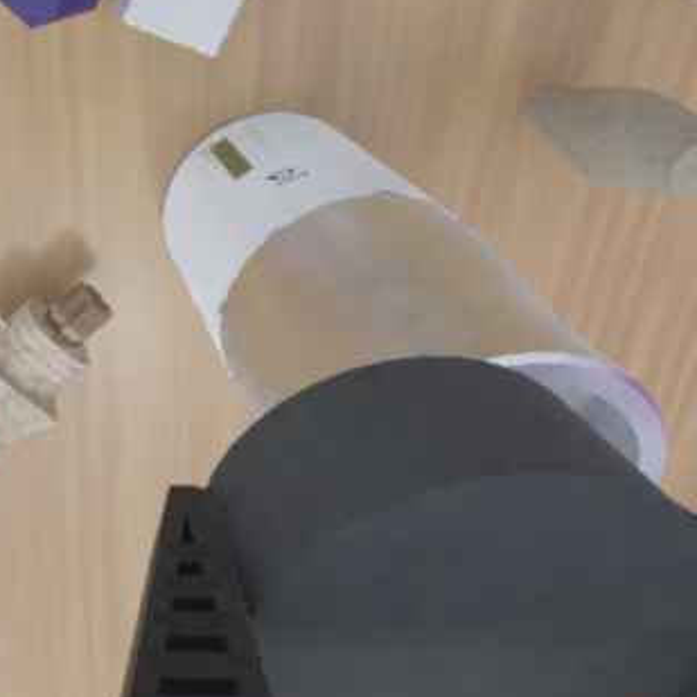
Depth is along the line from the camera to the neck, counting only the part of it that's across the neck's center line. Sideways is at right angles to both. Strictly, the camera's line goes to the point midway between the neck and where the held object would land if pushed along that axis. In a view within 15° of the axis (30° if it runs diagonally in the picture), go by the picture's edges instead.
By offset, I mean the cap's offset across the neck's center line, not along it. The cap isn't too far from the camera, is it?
No, it isn't.
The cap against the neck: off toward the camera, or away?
toward the camera
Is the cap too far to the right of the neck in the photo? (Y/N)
N
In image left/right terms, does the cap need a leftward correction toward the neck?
No
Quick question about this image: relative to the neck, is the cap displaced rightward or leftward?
It's displaced leftward.
